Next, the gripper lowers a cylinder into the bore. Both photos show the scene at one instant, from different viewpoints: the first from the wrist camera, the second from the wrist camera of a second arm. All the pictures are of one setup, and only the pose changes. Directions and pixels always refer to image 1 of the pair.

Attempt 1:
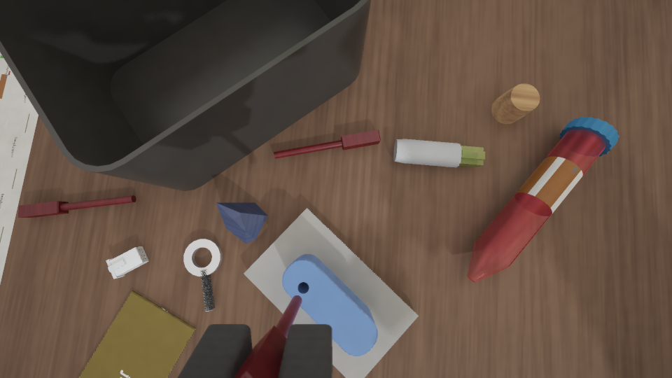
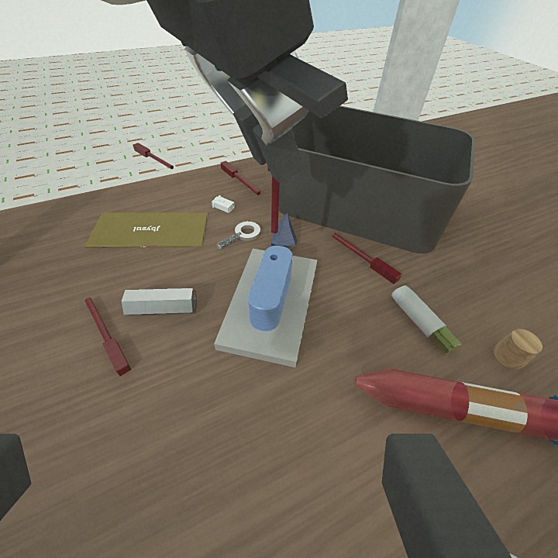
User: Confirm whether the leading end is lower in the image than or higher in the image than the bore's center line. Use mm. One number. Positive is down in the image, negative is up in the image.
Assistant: 0.0
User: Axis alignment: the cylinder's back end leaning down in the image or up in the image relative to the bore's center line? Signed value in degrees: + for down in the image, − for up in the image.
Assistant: 0
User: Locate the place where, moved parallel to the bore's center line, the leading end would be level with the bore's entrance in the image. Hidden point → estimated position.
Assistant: [303, 287]

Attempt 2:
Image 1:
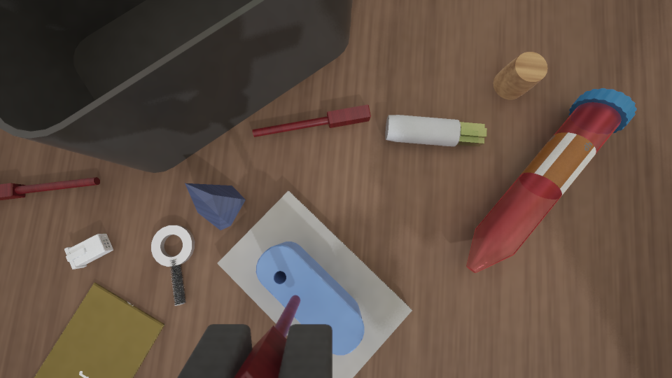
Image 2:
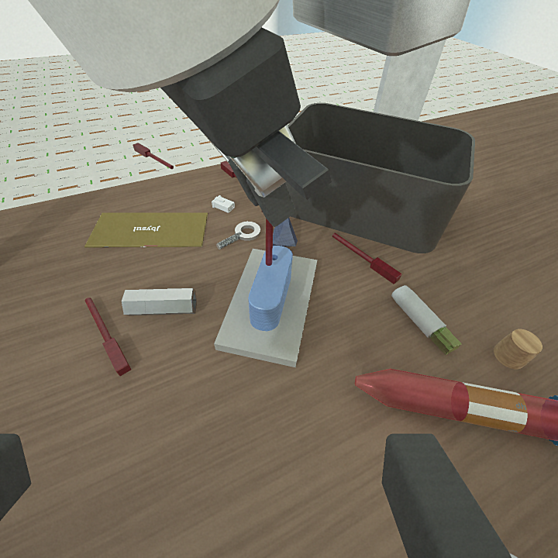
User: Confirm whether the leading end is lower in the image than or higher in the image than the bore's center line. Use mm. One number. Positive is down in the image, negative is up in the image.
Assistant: +8.7
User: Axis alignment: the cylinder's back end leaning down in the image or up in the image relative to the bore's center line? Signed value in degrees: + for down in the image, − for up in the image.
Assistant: 0
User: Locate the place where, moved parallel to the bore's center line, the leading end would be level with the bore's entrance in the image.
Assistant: [296, 297]

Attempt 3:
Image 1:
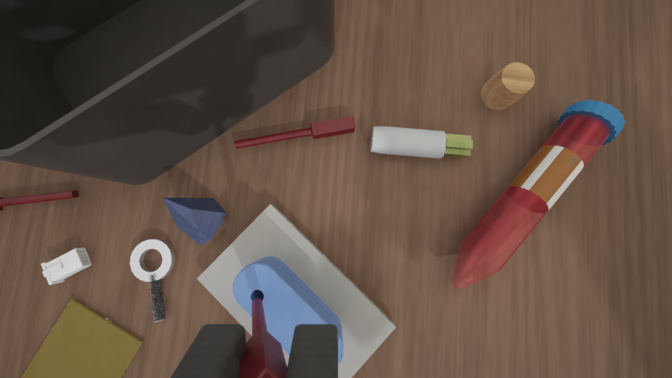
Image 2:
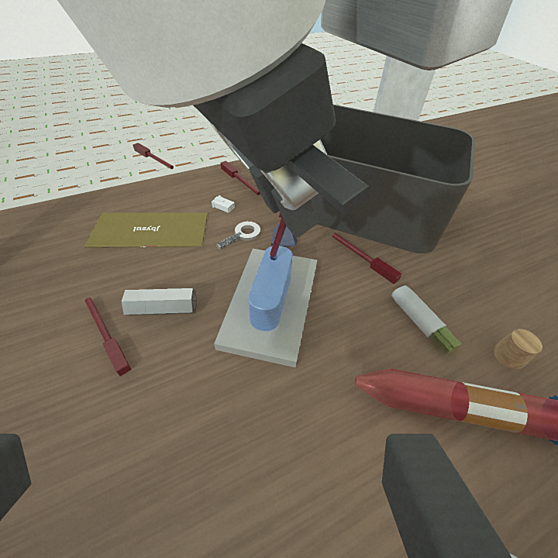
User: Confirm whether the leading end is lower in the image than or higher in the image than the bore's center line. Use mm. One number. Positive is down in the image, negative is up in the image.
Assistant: +1.6
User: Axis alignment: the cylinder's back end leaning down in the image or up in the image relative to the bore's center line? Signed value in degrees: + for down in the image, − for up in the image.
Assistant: -1
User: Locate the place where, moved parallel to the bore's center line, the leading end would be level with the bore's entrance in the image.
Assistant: [260, 300]
